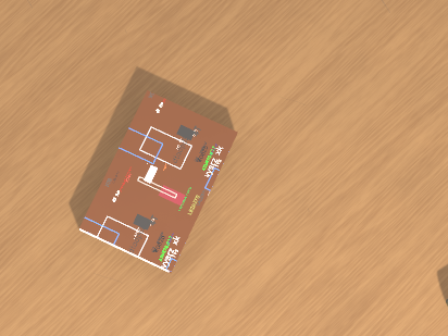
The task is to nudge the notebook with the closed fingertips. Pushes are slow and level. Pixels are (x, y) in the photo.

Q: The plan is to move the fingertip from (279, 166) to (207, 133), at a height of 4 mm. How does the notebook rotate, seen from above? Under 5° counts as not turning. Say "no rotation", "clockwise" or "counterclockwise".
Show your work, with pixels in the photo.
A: In the photo, it goes mostly left.
The center of mass is at (158, 181).
The push's line passes above the center of mass.
Pushing left, above the center of mass, turns it counterclockwise.
Answer: counterclockwise
